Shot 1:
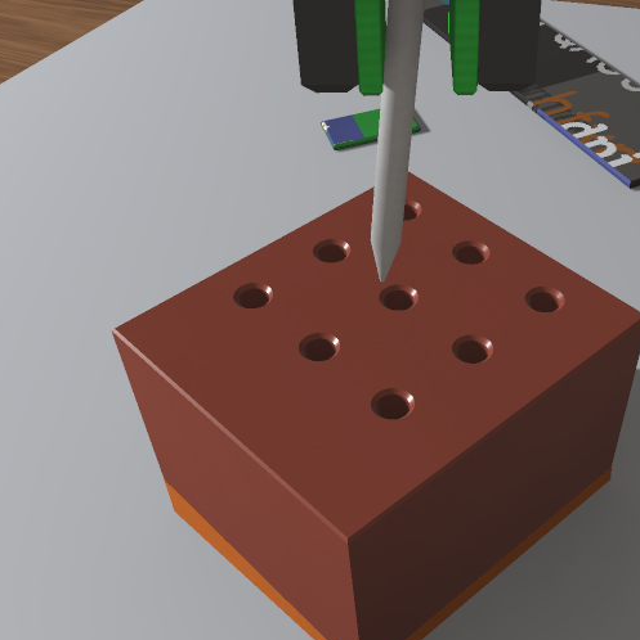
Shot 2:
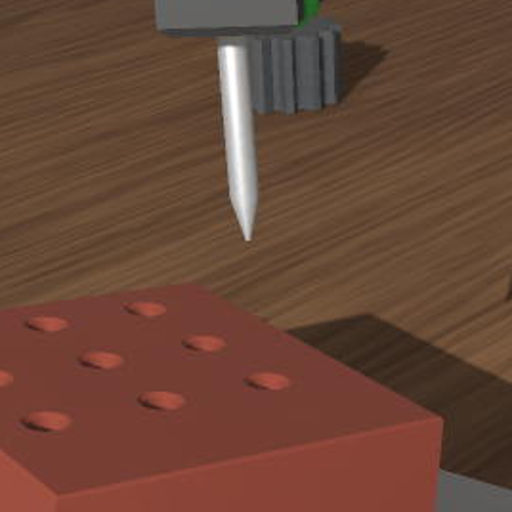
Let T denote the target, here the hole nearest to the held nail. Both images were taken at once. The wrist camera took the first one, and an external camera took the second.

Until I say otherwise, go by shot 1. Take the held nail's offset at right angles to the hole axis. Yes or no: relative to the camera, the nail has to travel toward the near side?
Yes

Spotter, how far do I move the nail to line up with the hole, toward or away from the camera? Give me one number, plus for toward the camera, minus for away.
+3.2 mm
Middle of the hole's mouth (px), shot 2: [267, 381]
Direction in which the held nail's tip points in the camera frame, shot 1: [-0.11, 0.73, 0.68]
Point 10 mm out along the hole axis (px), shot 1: [390, 346]
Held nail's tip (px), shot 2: [248, 240]

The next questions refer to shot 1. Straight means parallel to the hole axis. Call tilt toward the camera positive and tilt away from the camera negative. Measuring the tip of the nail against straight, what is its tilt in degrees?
+9°

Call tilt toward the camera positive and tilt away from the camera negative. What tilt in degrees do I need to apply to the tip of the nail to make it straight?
-9°
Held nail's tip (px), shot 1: [382, 280]

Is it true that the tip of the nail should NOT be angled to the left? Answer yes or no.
yes

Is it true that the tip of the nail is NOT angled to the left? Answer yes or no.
no
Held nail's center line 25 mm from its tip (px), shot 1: [401, 57]
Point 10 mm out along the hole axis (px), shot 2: [271, 302]
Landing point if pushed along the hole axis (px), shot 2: [240, 380]
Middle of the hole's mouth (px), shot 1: [392, 403]
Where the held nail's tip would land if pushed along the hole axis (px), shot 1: [387, 386]

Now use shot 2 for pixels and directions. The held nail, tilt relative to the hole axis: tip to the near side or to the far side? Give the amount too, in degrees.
Near side, 8 deg

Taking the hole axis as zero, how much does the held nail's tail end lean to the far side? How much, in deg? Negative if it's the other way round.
8
